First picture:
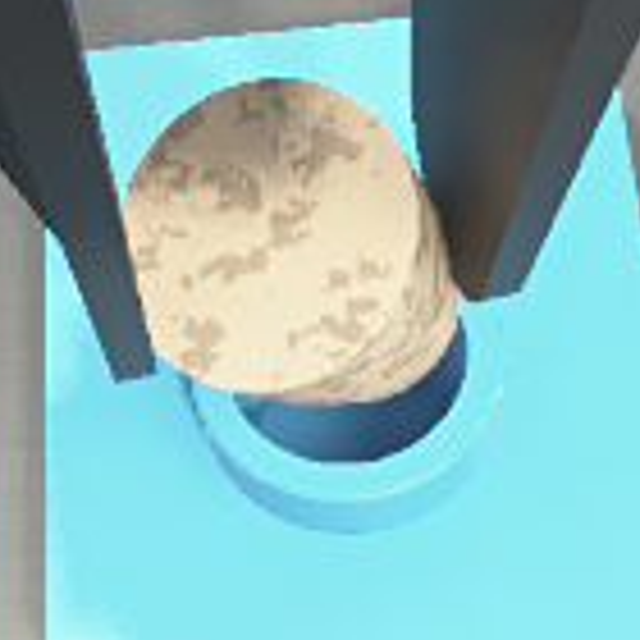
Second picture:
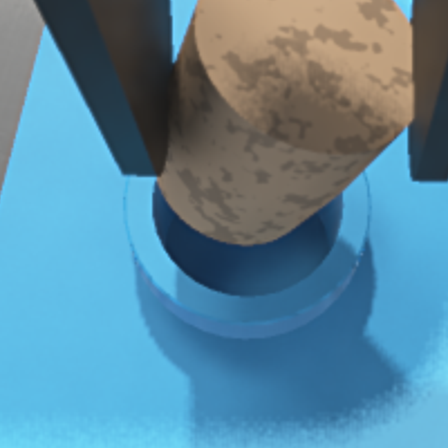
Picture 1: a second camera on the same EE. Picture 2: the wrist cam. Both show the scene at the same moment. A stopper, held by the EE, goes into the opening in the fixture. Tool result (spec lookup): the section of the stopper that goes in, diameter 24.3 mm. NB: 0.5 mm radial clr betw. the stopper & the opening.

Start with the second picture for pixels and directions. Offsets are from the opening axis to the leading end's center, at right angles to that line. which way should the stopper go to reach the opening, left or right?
right
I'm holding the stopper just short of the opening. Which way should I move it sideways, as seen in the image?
Right.
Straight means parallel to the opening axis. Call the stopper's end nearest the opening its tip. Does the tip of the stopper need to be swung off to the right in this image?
Yes.
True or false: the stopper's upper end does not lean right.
false
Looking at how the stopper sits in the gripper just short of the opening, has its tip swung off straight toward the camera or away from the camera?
Its tip has swung 12° toward the camera.
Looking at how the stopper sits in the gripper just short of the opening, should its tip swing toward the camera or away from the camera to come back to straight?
Its tip should swing 12° away from the camera.
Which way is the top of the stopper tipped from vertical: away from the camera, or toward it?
away
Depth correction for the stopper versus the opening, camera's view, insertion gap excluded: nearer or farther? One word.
nearer
